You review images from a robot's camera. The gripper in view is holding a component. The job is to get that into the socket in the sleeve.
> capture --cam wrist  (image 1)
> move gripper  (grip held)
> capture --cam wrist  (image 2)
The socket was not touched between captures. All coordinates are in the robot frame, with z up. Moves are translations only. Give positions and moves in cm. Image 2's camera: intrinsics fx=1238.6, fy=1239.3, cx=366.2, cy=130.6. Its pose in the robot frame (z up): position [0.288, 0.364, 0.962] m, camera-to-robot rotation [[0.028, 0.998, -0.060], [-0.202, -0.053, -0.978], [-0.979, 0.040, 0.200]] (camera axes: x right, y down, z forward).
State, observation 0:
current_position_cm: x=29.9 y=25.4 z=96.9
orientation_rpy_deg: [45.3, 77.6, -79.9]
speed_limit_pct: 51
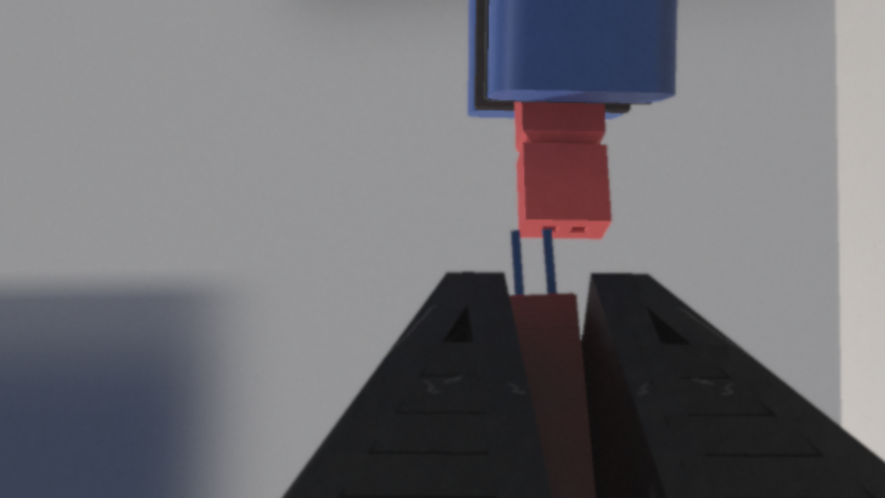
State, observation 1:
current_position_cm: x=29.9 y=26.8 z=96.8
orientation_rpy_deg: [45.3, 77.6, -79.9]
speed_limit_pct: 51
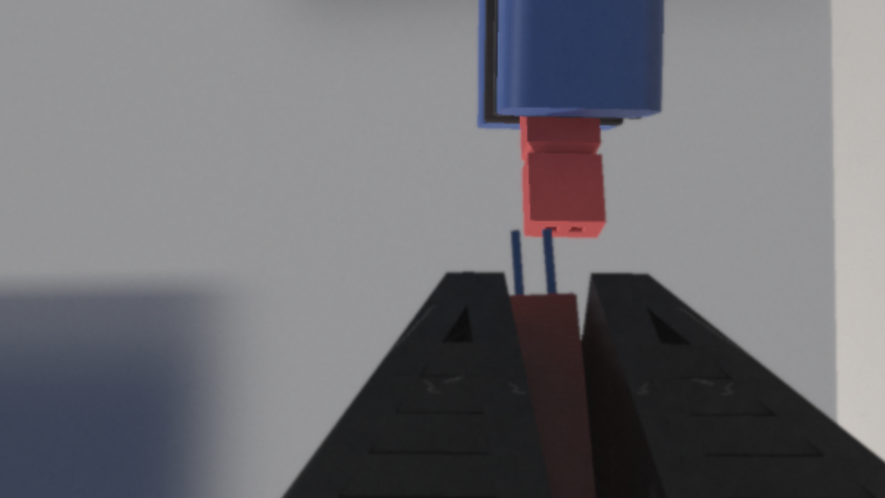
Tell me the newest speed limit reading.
51%
